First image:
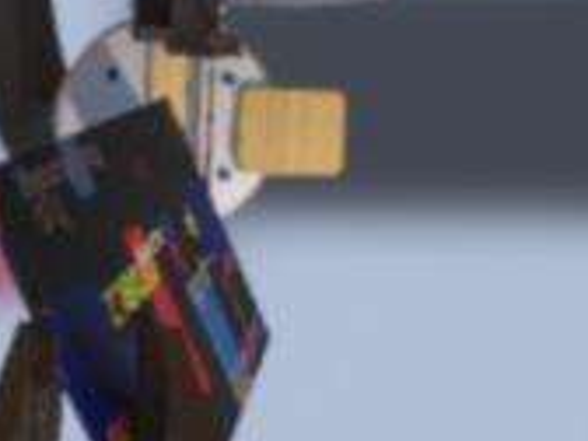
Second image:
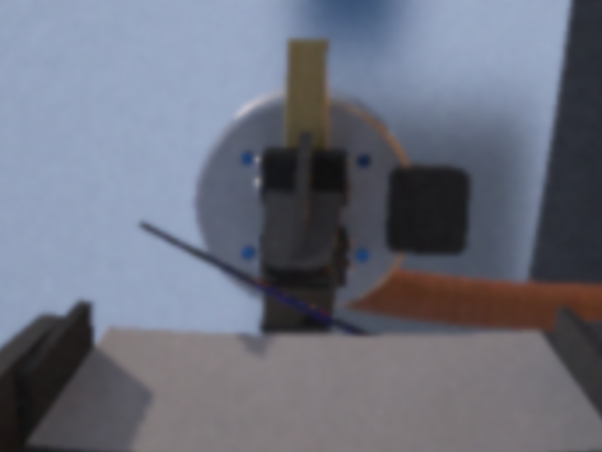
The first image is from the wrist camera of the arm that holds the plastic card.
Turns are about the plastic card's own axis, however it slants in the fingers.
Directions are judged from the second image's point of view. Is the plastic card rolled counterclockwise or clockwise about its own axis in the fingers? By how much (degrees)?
26° clockwise
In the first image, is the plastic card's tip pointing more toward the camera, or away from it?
Away
